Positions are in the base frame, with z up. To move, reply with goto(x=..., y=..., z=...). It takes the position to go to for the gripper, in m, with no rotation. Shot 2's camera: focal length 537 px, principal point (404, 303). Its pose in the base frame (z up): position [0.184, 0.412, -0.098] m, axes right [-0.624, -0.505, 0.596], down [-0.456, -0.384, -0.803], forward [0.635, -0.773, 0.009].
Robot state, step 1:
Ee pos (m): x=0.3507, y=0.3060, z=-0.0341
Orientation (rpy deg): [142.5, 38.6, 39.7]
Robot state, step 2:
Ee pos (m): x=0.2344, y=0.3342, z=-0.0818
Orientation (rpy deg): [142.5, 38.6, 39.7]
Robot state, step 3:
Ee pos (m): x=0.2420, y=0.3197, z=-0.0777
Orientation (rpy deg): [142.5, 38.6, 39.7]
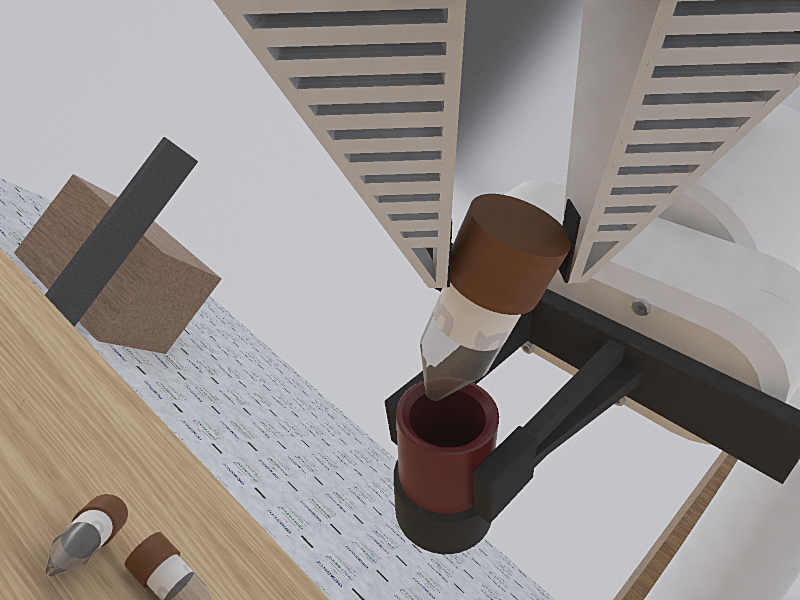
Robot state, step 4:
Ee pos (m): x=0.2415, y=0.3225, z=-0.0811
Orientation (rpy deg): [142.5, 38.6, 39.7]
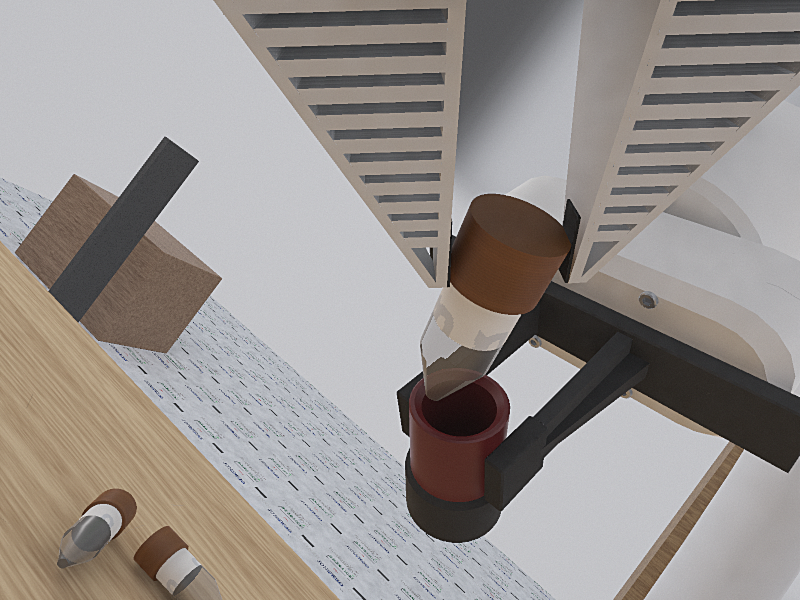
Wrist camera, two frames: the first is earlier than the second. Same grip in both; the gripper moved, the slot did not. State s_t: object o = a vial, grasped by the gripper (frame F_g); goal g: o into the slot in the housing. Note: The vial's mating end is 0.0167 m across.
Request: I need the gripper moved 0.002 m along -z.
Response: goto(x=0.2415, y=0.3225, z=-0.0831)
